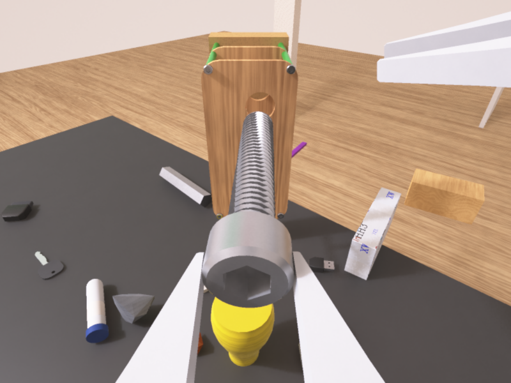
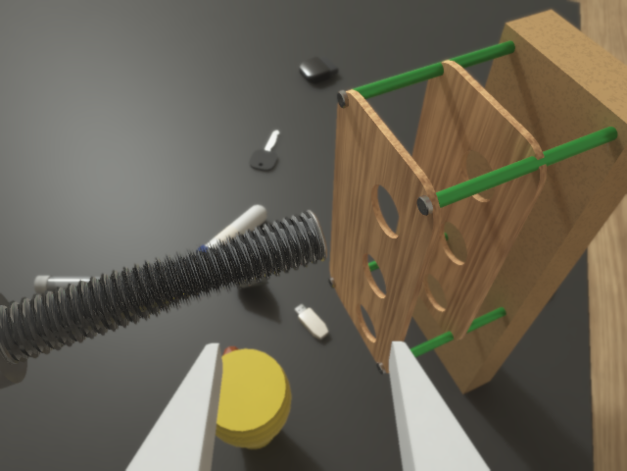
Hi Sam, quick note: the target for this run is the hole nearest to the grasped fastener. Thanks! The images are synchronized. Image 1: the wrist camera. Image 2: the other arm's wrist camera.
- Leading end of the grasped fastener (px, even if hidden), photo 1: (258, 125)
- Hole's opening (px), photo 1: (260, 106)
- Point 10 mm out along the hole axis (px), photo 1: (260, 111)
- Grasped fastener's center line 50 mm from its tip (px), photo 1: (255, 165)
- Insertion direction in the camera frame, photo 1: [-0.02, -0.58, 0.81]
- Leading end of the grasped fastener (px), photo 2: (317, 235)
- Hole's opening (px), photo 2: (385, 211)
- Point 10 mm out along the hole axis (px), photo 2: (361, 220)
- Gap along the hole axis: 26.3 mm
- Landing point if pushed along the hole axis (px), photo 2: (381, 211)
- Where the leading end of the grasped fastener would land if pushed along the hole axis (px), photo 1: (256, 109)
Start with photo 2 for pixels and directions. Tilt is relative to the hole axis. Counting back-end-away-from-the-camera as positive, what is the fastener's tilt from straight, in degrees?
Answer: 2 degrees
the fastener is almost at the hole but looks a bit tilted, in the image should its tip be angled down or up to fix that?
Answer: its tip should be angled up.
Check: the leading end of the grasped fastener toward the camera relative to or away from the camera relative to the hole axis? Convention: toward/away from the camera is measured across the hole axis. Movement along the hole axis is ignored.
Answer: Away
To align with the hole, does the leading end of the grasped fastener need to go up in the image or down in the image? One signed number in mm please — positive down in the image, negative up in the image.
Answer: 0.7
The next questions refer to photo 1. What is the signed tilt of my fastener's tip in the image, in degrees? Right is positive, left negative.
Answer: 3°
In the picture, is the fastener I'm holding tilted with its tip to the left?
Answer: No
